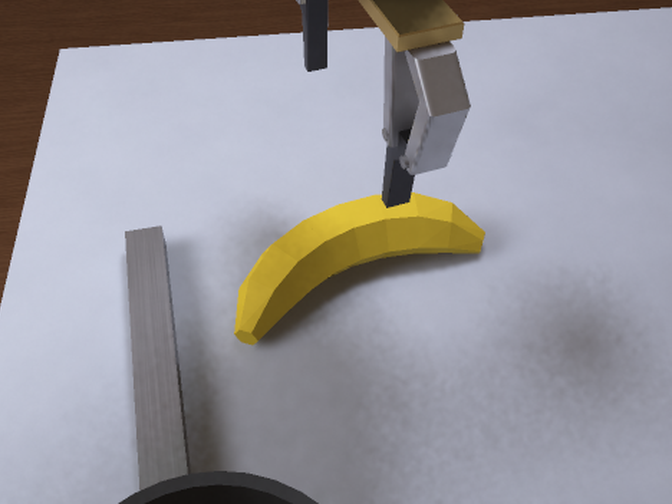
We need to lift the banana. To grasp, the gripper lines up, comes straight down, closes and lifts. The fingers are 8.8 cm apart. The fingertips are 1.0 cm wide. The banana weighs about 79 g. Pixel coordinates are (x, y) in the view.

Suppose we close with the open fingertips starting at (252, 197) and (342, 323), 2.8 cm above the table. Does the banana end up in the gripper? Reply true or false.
false
